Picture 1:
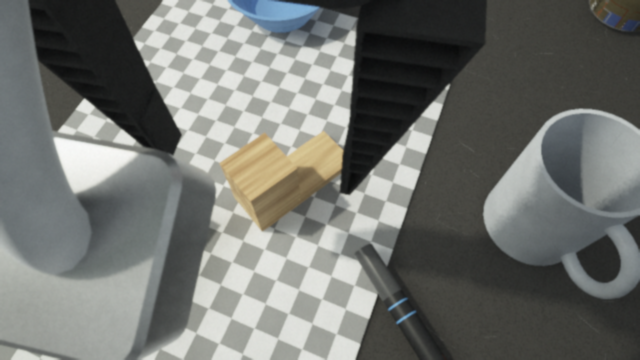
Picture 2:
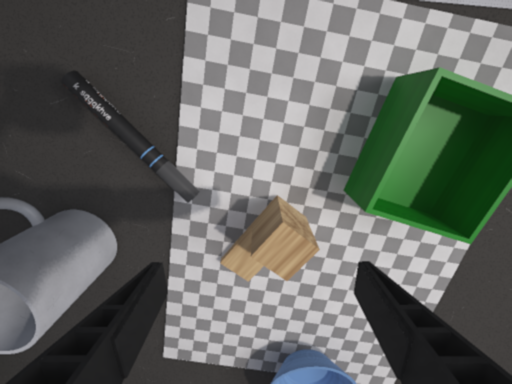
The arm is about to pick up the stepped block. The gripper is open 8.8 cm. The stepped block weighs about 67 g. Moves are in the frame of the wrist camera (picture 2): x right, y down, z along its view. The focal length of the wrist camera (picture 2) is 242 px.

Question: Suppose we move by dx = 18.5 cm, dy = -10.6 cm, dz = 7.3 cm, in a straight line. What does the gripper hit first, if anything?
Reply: The tray

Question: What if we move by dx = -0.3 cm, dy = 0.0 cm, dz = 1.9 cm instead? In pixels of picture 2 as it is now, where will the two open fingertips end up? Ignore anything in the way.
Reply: (173, 265) and (334, 264)

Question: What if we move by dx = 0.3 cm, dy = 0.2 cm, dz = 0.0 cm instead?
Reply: (173, 282) and (362, 281)

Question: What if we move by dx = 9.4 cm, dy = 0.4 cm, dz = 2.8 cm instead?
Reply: (345, 268) and (498, 267)

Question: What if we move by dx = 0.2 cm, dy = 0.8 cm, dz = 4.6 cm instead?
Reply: (195, 265) and (329, 265)

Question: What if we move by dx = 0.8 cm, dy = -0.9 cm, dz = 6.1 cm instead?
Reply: (208, 234) and (331, 234)

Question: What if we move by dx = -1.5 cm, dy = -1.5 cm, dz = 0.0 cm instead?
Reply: (134, 246) and (323, 245)

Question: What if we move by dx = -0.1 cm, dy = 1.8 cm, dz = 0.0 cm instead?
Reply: (164, 316) and (354, 316)
